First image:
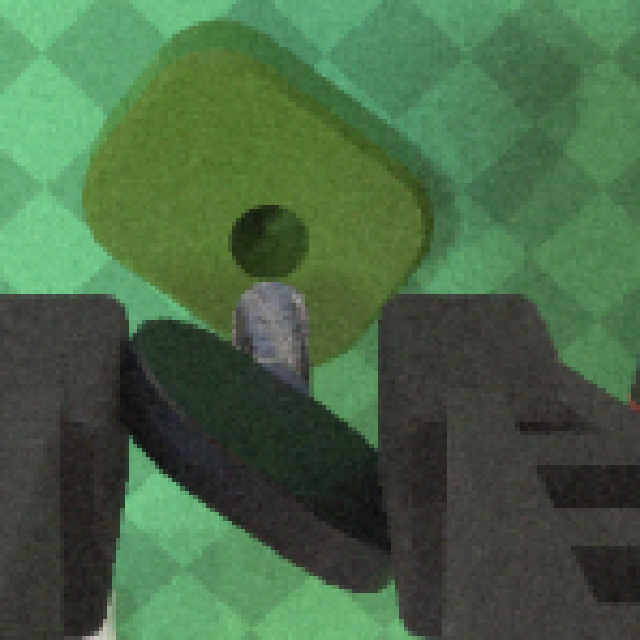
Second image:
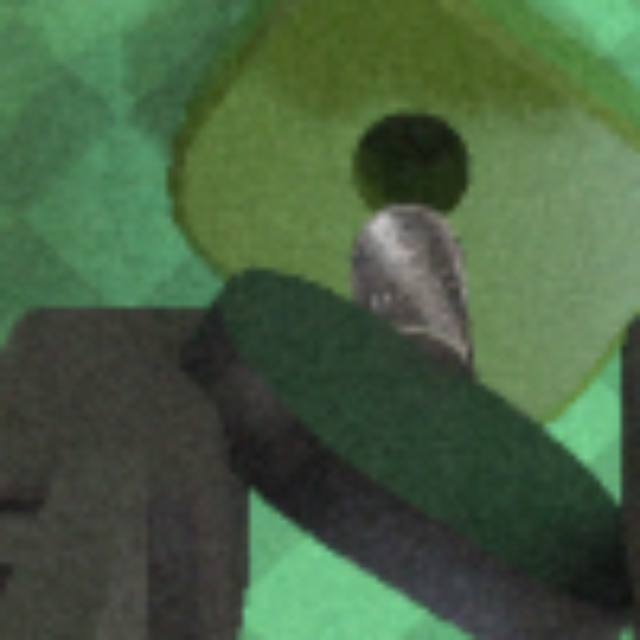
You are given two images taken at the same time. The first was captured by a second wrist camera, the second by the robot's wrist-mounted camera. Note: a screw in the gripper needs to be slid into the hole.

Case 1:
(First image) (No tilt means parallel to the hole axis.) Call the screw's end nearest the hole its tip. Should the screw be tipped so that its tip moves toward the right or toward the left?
Its tip should move toward the left.
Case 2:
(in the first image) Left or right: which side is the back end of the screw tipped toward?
Left
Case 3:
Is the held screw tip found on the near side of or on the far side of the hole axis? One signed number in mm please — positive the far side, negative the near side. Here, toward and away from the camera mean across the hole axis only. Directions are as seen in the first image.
0.1
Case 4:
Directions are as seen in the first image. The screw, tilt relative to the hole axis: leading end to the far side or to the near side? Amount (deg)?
Far side, 3°
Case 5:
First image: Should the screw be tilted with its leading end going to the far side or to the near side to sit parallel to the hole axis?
Near side
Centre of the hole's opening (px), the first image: (269, 242)
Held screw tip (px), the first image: (272, 314)
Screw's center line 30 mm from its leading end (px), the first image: (263, 502)
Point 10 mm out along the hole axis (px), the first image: (270, 287)
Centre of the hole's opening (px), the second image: (411, 168)
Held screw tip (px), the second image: (406, 256)
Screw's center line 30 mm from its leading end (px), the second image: (420, 548)
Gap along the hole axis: 15.1 mm
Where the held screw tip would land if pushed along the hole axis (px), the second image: (409, 166)
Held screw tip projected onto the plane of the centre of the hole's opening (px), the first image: (270, 243)
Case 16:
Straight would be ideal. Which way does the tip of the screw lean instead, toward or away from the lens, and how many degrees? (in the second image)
Toward the lens, 2°
